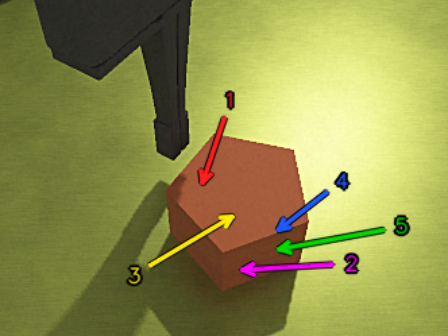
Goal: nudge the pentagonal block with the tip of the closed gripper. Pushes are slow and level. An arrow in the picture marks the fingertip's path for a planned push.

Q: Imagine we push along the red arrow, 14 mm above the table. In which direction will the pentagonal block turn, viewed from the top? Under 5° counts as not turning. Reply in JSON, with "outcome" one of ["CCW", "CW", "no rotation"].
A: {"outcome": "CCW"}
